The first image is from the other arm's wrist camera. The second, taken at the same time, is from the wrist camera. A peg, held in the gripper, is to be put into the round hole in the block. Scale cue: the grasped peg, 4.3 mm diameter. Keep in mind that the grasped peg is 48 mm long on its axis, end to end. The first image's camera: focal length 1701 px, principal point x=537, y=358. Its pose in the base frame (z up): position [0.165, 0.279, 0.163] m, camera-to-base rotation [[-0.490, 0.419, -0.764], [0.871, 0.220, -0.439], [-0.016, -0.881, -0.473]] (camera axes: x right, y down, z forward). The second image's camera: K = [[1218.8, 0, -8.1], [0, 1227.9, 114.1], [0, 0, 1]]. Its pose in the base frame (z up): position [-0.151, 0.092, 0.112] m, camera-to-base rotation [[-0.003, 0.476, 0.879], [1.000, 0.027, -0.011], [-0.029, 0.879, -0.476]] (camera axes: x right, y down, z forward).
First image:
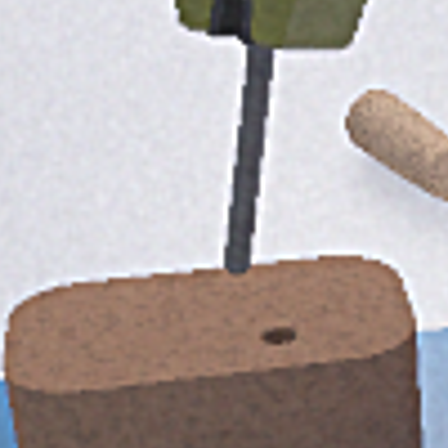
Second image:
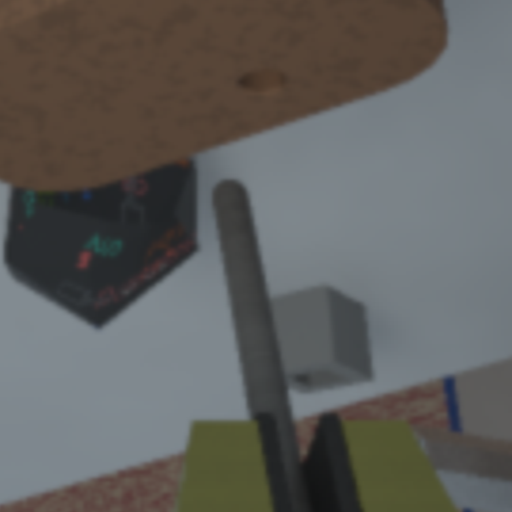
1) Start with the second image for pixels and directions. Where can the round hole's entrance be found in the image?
x=263, y=82

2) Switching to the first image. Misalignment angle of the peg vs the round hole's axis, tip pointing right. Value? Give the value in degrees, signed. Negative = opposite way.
-12.2

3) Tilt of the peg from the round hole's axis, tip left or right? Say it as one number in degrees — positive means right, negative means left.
-12.2

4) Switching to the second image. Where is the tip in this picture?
x=227, y=183

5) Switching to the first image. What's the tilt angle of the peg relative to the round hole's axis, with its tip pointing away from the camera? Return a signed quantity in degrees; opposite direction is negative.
-12.3

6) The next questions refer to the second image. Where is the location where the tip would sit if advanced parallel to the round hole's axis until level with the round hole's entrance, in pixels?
x=222, y=98

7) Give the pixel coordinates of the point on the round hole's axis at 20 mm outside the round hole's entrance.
x=276, y=239

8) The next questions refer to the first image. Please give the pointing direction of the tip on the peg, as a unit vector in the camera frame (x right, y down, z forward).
[-0.15, 0.96, 0.24]

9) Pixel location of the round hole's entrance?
x=279, y=335

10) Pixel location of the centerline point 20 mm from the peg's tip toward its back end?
x=250, y=148

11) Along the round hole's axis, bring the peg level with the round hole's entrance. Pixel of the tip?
x=242, y=340

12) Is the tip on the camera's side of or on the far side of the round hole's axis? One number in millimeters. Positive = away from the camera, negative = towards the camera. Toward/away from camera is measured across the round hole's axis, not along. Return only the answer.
-0.4

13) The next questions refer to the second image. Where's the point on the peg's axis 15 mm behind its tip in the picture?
x=246, y=286

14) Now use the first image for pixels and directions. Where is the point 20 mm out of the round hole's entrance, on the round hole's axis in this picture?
x=268, y=220

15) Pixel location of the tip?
x=235, y=275

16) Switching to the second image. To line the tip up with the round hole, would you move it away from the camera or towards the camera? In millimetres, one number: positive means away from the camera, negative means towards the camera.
-3.1

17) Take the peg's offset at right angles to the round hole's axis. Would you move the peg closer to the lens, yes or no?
Yes

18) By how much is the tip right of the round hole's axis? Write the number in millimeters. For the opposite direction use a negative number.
-5.0

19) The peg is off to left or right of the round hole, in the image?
Left
